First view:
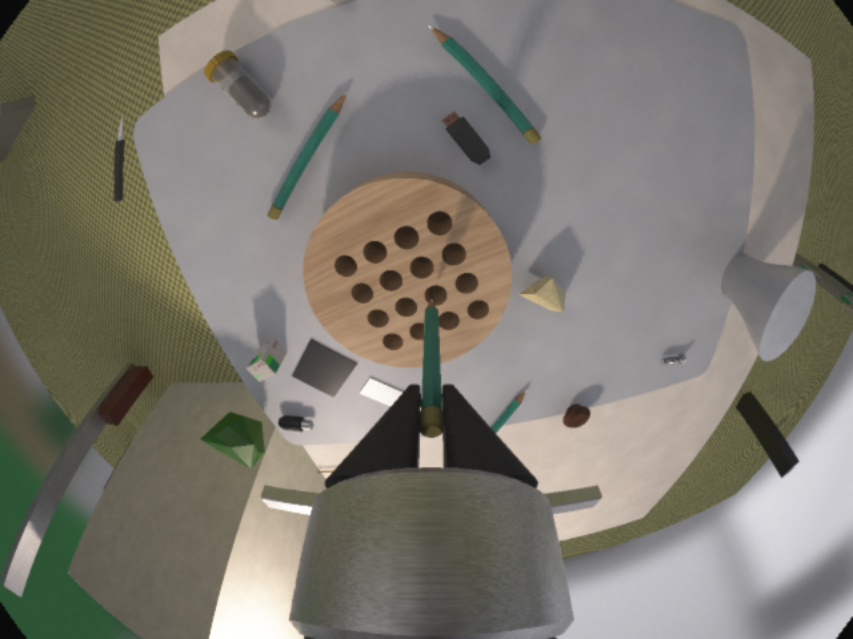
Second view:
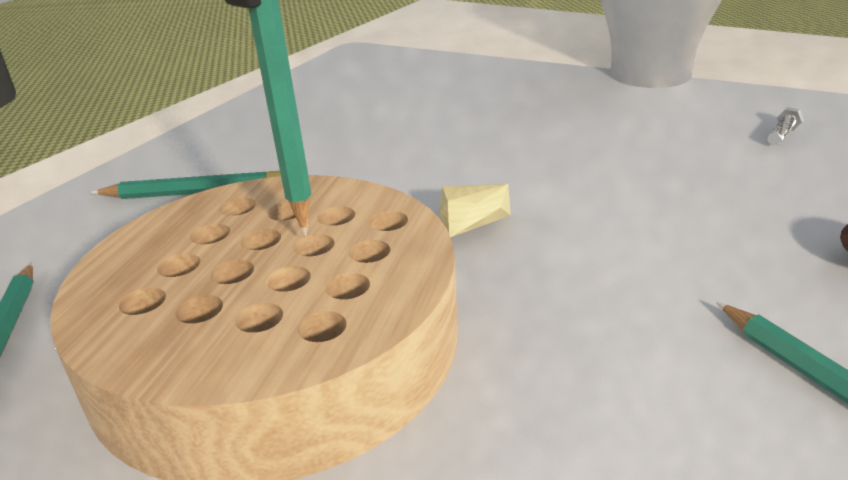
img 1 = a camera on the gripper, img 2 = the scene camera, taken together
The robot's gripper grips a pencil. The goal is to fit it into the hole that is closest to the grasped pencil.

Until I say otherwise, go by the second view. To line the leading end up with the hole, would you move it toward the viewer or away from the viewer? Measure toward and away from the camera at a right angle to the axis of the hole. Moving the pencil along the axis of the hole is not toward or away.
away
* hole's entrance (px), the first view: [435, 295]
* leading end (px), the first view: [431, 299]
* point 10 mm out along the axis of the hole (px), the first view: [436, 302]
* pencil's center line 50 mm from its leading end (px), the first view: [431, 342]
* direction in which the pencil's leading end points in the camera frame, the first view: [0.00, -0.54, 0.84]
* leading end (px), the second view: [305, 235]
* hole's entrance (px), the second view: [314, 245]
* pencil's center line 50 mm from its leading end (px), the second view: [283, 114]
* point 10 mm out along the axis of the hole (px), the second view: [310, 223]
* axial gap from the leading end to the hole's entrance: 6.2 mm
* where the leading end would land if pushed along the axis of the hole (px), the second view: [307, 248]
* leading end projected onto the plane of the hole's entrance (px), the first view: [431, 295]
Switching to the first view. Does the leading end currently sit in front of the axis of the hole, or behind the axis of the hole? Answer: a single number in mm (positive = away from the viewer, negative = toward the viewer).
-0.1
